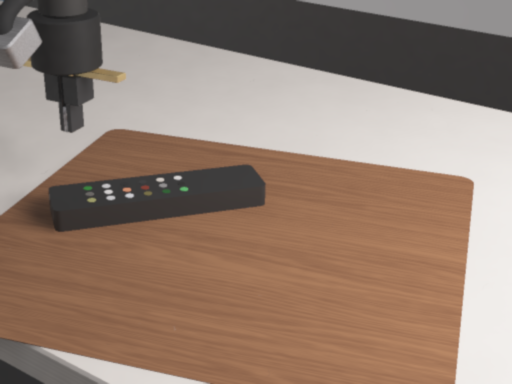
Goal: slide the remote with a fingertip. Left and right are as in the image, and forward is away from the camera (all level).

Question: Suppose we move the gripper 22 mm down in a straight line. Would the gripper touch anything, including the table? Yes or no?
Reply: No
